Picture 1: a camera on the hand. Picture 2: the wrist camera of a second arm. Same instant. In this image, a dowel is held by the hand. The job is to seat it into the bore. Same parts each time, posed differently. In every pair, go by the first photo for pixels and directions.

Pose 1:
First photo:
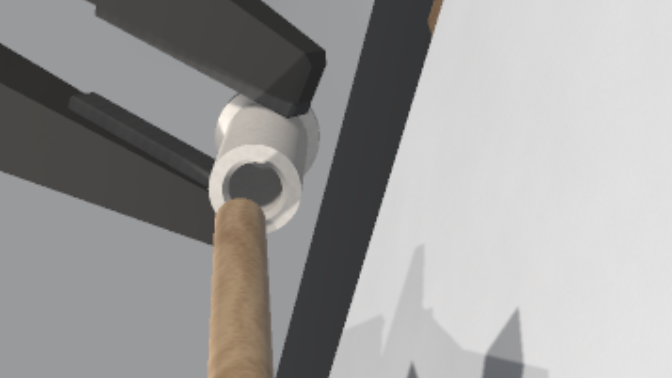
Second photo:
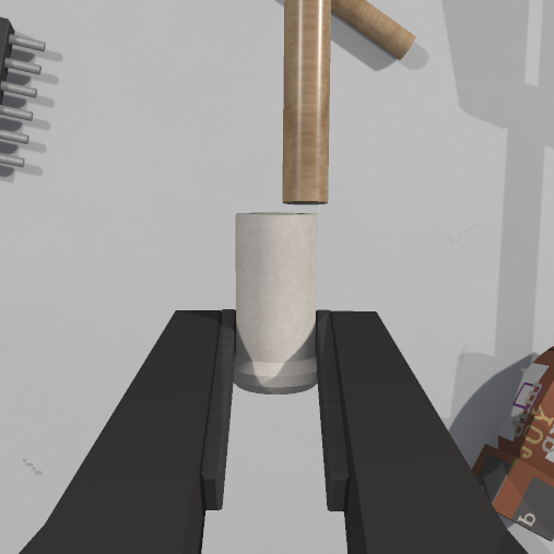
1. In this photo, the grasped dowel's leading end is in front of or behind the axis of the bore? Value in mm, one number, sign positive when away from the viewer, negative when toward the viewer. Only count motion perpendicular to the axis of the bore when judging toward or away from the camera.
+4
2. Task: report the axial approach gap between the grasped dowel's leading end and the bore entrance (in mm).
1

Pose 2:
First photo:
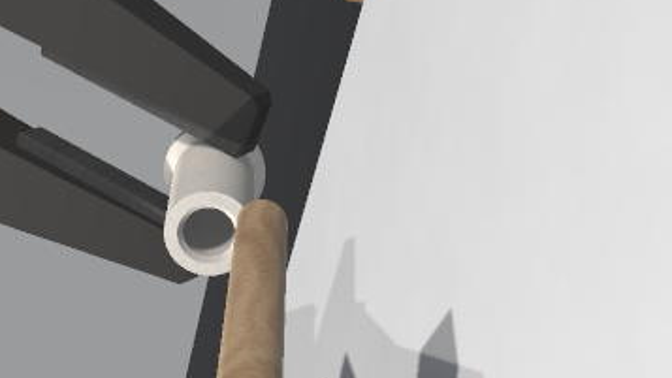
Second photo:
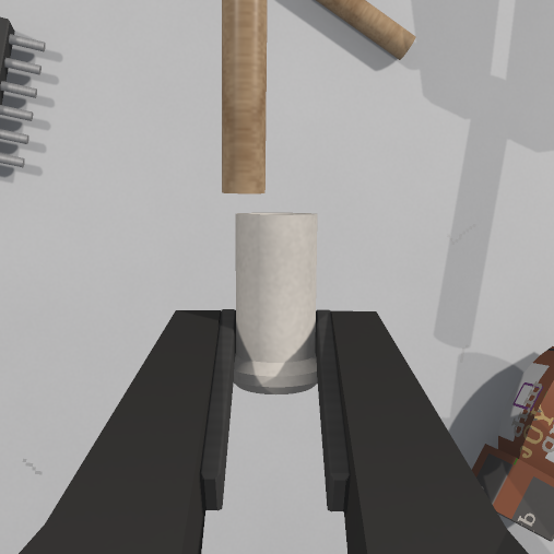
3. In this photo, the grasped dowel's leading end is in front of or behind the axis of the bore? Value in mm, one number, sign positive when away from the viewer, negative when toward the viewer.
-3
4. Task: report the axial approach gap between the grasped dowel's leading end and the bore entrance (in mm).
3

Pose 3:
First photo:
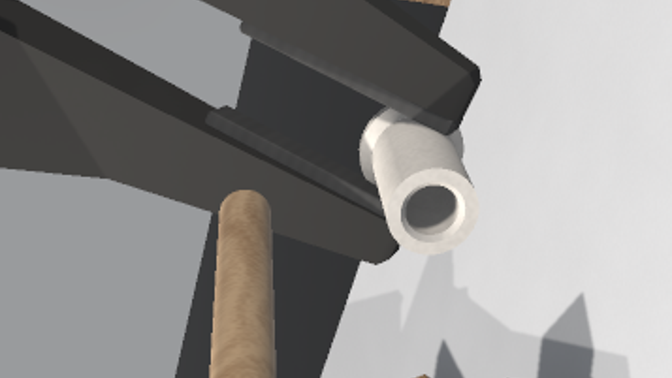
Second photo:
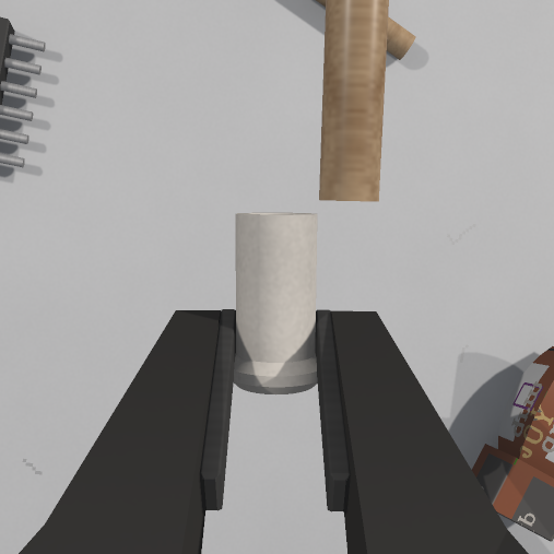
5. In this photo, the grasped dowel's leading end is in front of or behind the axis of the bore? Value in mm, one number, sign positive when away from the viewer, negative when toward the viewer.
-6
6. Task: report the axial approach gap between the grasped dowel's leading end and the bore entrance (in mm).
2

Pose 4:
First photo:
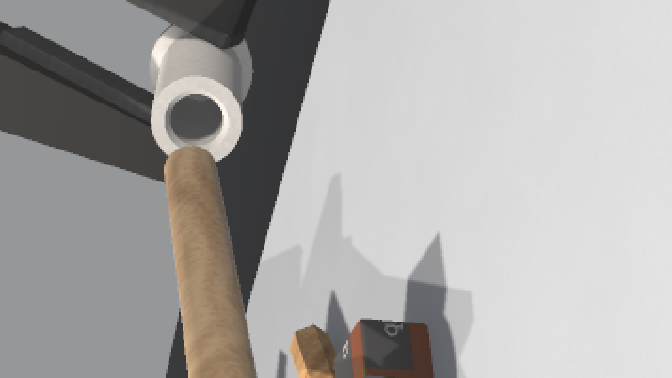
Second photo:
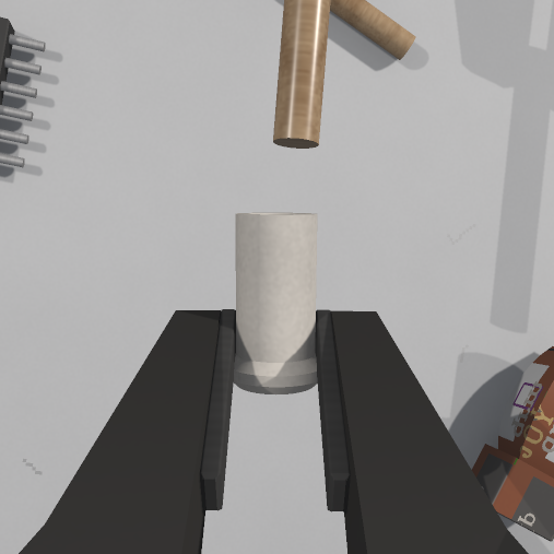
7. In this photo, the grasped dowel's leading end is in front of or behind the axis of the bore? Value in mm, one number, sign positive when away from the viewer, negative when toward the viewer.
+3
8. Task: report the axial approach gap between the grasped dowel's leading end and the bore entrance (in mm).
9
